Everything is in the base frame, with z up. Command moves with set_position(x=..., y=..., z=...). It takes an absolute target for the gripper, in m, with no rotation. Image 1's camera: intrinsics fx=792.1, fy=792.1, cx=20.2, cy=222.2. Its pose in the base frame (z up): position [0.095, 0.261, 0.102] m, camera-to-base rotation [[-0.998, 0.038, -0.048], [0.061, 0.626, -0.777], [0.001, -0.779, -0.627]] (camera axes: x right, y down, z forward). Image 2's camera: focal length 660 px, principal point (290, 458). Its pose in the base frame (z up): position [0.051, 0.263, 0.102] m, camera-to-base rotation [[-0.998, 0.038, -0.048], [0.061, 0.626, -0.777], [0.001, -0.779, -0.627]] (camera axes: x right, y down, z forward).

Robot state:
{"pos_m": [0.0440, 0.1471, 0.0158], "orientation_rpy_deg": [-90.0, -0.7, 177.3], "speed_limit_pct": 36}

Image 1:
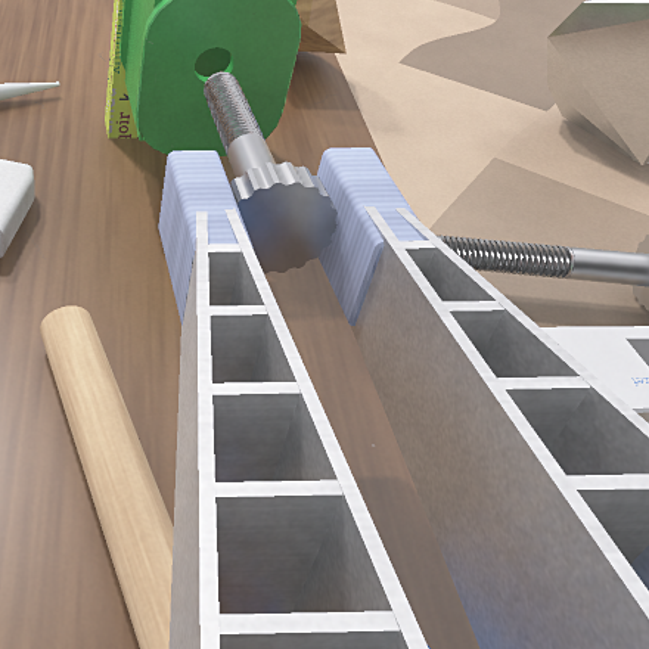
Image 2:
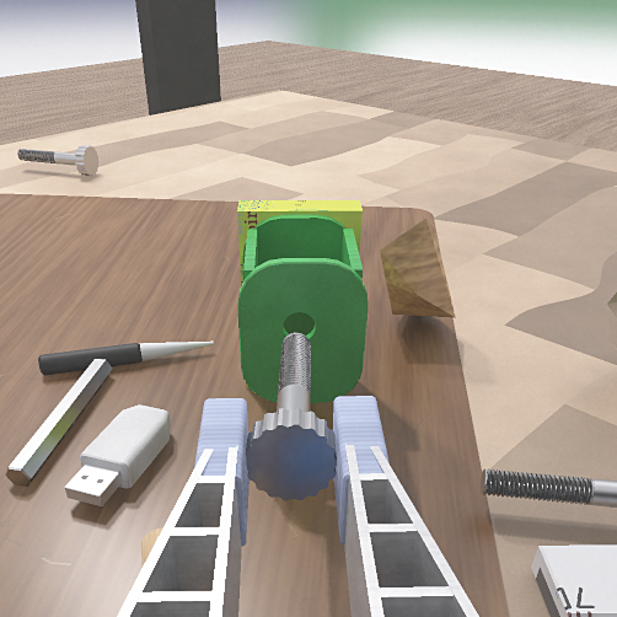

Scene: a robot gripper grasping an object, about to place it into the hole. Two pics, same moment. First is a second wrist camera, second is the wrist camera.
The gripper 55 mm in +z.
set_position(x=0.0440, y=0.1471, z=0.0708)

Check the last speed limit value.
36%
